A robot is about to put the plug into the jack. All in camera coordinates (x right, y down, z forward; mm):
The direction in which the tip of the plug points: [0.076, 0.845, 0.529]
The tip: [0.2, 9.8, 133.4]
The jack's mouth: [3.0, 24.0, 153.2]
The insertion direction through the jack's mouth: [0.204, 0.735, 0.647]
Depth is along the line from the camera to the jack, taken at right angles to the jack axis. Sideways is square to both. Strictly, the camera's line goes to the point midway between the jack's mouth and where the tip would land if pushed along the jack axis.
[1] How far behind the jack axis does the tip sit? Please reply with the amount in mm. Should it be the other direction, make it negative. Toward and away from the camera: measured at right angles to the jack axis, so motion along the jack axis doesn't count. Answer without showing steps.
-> -5.7

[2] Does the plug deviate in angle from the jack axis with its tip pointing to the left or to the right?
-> left

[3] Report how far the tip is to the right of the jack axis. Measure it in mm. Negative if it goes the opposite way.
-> 1.0

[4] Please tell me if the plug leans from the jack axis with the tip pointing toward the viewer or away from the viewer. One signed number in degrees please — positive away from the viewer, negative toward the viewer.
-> -8
